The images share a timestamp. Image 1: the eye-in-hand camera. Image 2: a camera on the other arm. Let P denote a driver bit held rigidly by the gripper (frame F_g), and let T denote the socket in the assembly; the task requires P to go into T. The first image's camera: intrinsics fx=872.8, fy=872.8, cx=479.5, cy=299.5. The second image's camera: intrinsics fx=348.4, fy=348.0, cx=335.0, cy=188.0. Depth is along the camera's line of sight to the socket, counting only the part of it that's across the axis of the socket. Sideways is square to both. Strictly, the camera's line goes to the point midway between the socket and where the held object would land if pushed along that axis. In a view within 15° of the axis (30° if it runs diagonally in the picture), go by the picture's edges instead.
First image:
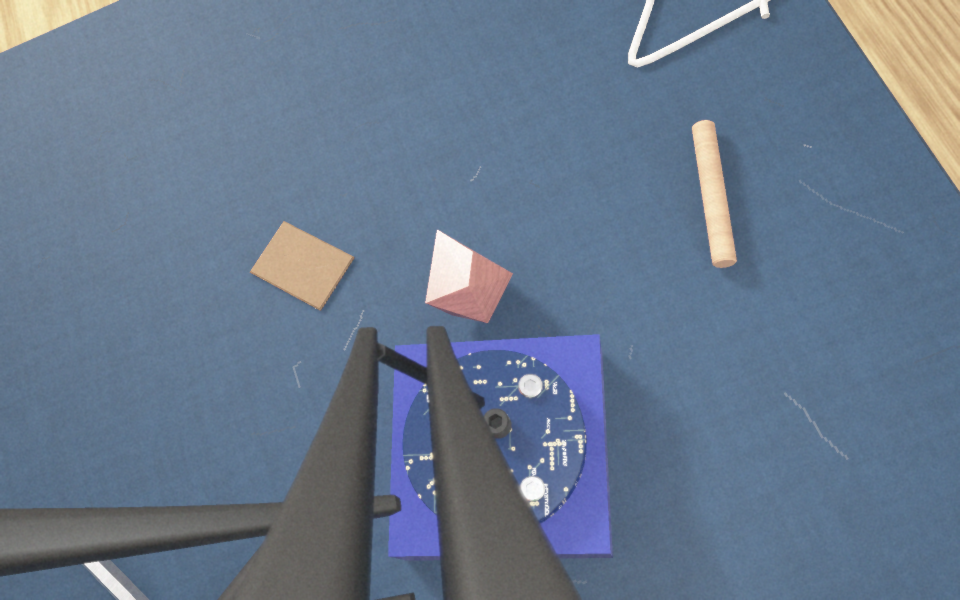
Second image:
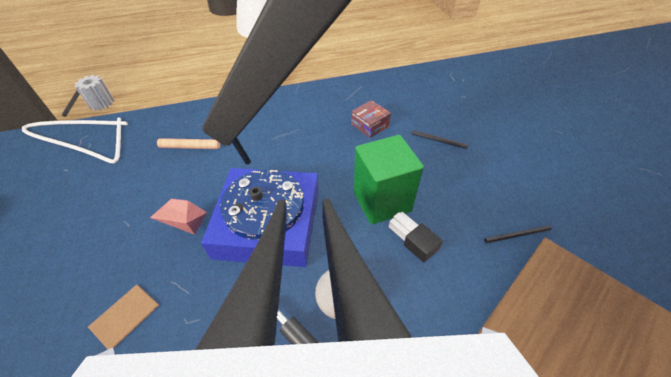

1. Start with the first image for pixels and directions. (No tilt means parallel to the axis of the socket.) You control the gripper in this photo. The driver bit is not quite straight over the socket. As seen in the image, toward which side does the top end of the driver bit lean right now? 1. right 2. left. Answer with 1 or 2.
2
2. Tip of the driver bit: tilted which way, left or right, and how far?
16° to the right
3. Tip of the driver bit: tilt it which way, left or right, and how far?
16° to the left
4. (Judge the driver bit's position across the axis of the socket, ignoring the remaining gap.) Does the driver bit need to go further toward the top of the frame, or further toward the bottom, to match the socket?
Further toward the top
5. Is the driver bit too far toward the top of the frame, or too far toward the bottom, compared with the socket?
Too far toward the bottom
